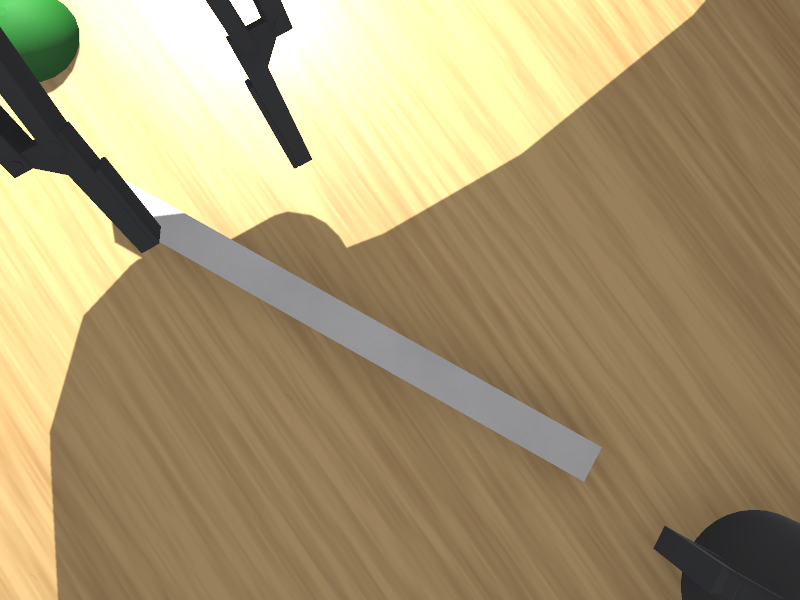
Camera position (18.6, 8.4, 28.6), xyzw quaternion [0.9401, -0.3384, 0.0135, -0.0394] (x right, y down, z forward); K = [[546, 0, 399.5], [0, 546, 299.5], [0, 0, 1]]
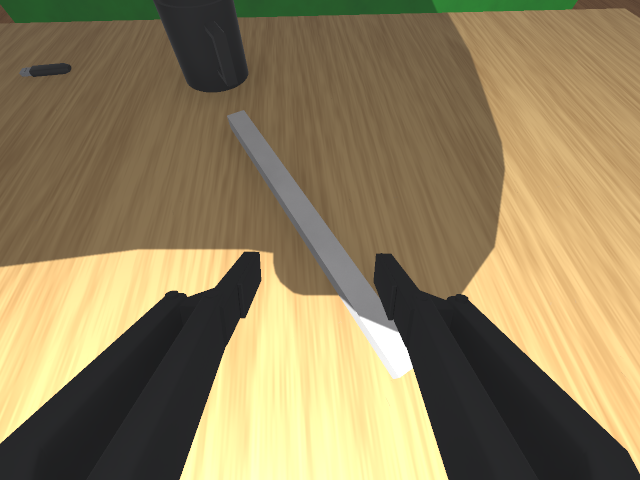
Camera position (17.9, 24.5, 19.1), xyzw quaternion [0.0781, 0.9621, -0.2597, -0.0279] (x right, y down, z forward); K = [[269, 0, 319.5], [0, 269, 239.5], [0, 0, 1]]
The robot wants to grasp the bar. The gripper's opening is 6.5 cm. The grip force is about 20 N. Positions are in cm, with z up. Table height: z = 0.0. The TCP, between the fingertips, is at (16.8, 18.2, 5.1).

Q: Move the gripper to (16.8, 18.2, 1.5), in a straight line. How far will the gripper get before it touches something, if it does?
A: About 2.9 cm
